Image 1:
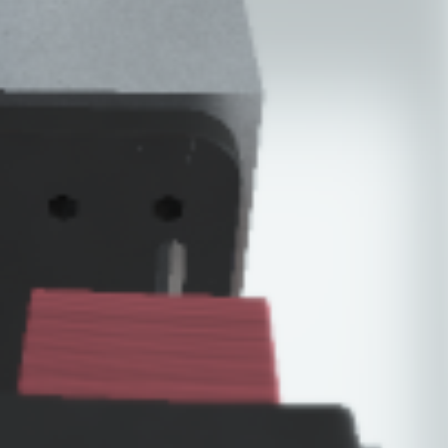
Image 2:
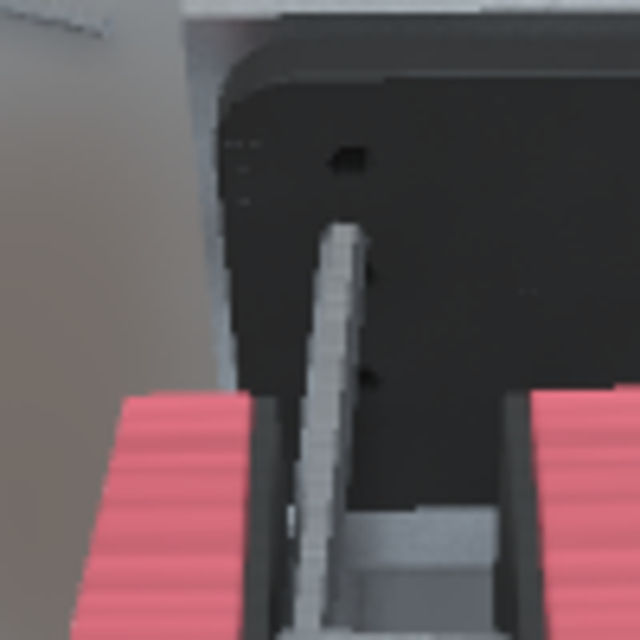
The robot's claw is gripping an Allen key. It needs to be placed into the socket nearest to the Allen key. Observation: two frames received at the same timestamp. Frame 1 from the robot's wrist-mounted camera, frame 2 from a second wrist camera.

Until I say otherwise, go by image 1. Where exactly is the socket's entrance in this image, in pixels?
(167, 209)

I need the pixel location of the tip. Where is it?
(171, 250)

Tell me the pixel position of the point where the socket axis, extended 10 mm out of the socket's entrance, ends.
(172, 268)

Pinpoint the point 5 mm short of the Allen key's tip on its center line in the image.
(169, 279)

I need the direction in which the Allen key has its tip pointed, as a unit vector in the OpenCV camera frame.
[0.06, -0.36, 0.93]

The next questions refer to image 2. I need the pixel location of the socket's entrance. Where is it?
(352, 164)

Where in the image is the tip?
(344, 234)

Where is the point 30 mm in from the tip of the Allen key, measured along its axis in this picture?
(311, 601)

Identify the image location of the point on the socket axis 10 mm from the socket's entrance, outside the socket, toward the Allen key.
(352, 255)

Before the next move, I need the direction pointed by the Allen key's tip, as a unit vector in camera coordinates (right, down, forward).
[0.07, -0.78, 0.62]

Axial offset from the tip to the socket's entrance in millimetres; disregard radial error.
7.8 mm

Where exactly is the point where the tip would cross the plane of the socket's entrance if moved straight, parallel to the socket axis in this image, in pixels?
(345, 164)

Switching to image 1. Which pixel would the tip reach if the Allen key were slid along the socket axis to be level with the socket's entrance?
(167, 205)

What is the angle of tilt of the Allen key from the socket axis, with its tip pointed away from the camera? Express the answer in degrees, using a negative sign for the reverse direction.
4

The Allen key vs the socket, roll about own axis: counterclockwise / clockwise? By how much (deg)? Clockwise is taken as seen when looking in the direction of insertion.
Can't tell exactly from this view: somewhere between 16° clockwise and 20° counterclockwise. I'd look again from closer, or from another side.
